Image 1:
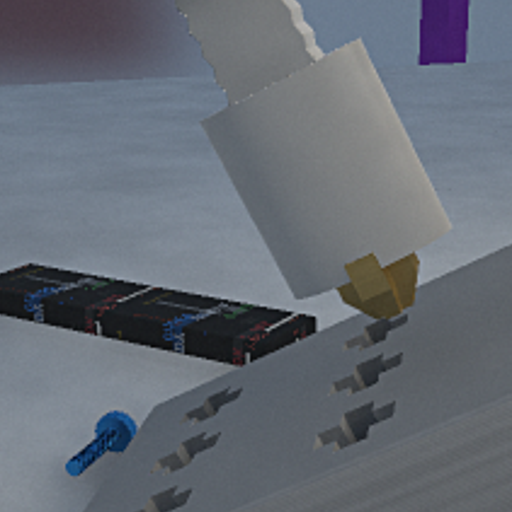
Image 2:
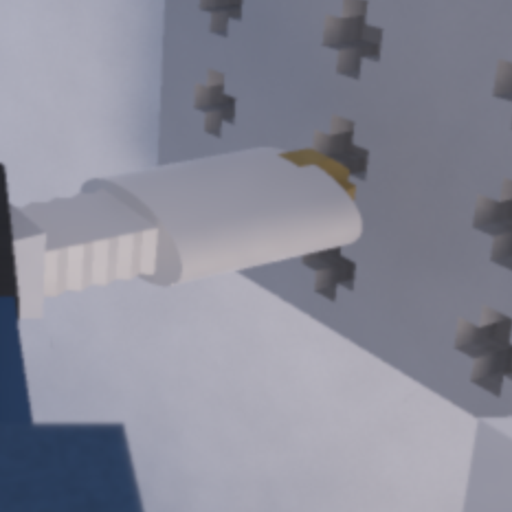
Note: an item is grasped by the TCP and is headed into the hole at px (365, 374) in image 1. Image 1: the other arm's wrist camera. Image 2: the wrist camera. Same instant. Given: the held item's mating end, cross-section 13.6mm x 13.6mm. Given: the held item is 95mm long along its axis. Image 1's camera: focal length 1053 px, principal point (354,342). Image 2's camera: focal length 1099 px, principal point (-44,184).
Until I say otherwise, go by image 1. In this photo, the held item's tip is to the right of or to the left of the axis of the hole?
right

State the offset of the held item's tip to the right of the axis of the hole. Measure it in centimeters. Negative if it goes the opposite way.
0.98

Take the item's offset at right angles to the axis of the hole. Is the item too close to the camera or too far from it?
Too close

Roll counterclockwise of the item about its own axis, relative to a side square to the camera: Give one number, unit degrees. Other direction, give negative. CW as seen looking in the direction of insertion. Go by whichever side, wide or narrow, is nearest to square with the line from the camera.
-15
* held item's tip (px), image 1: (396,310)
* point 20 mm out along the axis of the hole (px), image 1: (312,275)
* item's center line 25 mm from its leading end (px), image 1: (328,178)
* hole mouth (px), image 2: (339,154)
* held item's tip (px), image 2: (341,185)
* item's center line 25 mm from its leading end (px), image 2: (220,210)
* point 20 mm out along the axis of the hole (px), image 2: (248,172)
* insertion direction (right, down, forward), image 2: [0.91, -0.16, 0.37]
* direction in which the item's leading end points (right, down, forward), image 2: [0.91, -0.16, 0.37]
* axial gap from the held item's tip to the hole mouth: 0.86 cm
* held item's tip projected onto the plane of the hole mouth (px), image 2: (380,177)
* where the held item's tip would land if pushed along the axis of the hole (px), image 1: (418,352)

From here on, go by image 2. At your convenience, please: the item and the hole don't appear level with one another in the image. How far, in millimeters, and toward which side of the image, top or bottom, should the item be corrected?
Toward the top, 5.3 mm
